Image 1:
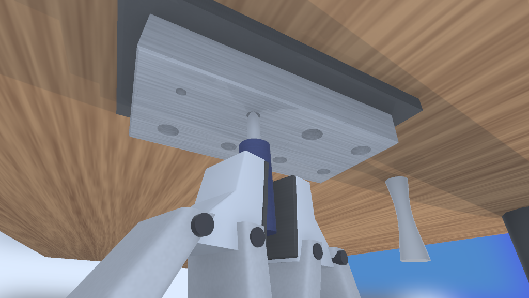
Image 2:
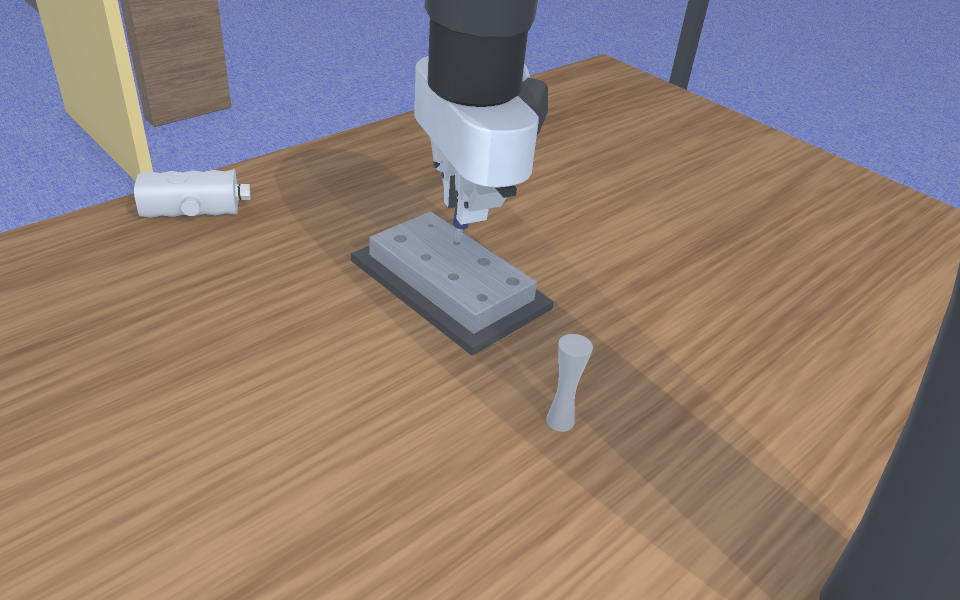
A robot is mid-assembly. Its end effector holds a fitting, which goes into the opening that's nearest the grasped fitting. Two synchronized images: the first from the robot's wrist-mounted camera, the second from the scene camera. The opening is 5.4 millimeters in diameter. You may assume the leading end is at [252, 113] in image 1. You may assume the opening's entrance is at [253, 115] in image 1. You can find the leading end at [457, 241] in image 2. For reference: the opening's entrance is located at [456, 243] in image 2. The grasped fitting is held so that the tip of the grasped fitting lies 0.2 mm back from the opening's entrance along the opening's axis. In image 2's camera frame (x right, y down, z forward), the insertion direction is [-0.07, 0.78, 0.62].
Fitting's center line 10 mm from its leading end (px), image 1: [253, 134]
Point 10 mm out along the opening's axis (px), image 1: [251, 136]
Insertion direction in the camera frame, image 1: [0.04, -0.87, 0.50]
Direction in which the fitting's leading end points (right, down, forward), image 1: [-0.06, -0.87, 0.50]
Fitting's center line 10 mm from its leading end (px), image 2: [459, 230]
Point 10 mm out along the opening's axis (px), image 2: [457, 231]
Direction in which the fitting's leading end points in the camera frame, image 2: [-0.16, 0.75, 0.64]
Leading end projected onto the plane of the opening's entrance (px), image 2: [457, 241]
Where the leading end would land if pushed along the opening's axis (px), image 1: [252, 112]

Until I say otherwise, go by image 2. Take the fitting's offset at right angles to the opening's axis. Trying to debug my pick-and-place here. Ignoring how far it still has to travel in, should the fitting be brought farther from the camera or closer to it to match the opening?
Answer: Closer

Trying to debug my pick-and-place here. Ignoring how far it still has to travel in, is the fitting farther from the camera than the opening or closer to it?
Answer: Farther

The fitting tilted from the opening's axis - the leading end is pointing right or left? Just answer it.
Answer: Left

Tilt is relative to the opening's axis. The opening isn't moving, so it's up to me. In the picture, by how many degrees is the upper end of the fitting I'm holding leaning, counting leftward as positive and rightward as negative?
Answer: -5°
